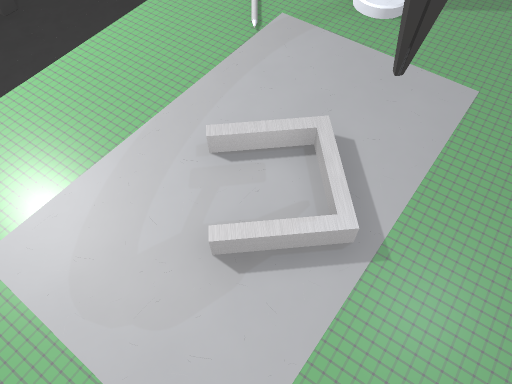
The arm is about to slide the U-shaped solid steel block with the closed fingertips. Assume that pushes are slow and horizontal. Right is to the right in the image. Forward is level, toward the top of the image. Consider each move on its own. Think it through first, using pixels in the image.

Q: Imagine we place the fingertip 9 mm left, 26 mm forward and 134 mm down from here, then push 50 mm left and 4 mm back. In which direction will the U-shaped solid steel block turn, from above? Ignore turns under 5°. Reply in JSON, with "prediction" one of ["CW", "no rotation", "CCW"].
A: Center of mass: (291, 178)
Path: (352, 153) to (309, 156)
Looking along the push, its line passes 30 mm right of the center of mass.
Pushing on the right turns it counterclockwise.
Answer: {"prediction": "CCW"}

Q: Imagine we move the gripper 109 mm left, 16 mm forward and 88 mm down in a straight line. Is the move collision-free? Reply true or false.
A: Path of the gripper's tip: (397, 73) to (266, 133)
Height above the table: 146 mm to 59 mm
Nothing is in the way.
Answer: true

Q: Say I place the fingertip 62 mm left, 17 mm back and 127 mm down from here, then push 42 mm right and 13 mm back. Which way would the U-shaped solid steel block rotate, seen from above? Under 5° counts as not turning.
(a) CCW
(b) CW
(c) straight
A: Center of mass: (291, 178)
Path: (310, 179) to (351, 188)
Looking along the push, its line passes 1 mm left of the center of mass.
That leaves almost no lever to turn it.
Answer: c
